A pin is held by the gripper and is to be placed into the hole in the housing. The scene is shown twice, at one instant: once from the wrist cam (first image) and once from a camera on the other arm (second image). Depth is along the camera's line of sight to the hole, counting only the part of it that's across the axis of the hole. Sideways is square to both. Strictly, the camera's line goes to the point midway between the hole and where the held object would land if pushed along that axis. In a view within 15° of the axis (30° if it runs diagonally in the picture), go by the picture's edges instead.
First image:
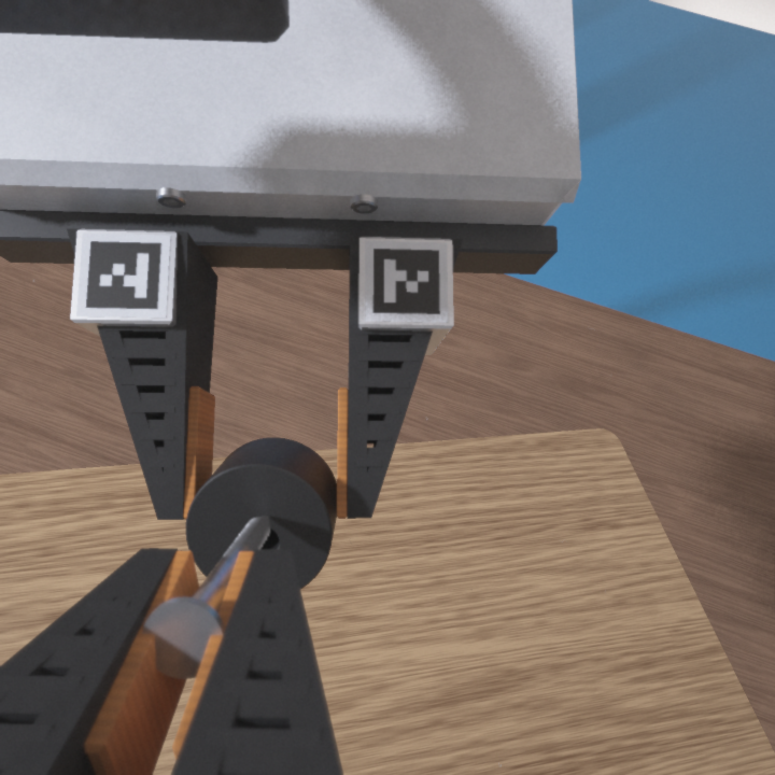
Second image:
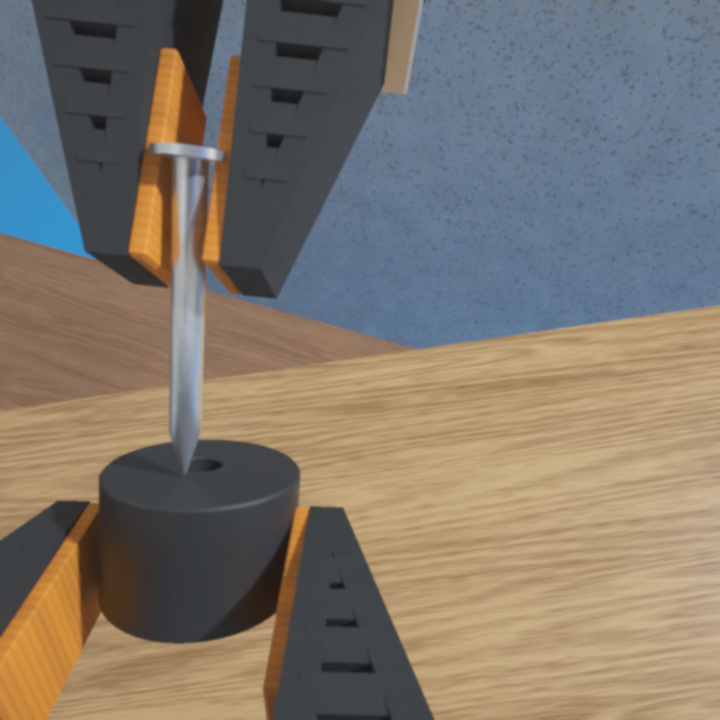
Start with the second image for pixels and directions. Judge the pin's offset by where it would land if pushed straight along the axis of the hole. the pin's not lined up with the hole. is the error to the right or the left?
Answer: to the left
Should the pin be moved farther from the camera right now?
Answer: Yes
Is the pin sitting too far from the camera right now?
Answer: No
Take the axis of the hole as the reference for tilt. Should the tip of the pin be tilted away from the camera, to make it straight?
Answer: No
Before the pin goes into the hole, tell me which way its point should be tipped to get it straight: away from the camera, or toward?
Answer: Toward
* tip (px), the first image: [266, 516]
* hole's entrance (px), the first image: [263, 542]
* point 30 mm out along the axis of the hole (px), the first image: [212, 658]
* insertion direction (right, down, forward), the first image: [-0.01, -0.20, 0.98]
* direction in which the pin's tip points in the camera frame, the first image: [0.02, -0.11, 0.99]
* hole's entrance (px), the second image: [201, 463]
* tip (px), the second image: [184, 472]
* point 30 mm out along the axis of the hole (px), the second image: [208, 234]
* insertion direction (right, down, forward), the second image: [-0.07, 0.99, 0.15]
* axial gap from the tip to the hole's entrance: 0.5 mm
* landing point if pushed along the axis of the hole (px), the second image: [184, 476]
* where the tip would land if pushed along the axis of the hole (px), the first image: [267, 515]
